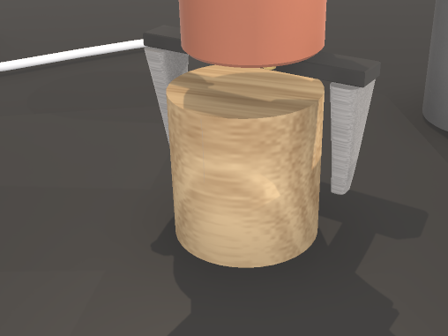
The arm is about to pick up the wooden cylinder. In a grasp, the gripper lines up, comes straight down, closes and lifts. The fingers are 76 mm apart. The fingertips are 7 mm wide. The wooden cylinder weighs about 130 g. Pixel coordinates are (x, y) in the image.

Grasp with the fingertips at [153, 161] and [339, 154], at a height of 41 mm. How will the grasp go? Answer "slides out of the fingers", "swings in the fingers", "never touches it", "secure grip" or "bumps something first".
secure grip
